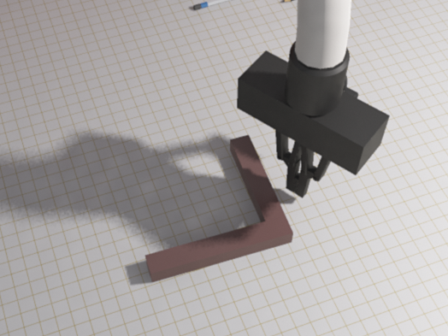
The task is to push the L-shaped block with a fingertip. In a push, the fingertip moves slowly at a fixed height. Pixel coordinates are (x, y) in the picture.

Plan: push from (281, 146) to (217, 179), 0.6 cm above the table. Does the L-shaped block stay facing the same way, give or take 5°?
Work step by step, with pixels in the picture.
In the picture, it goes mostly left.
The center of mass is at (236, 218).
The push's line passes above the center of mass.
Pushing left, above the center of mass, turns it counterclockwise.
Answer: No
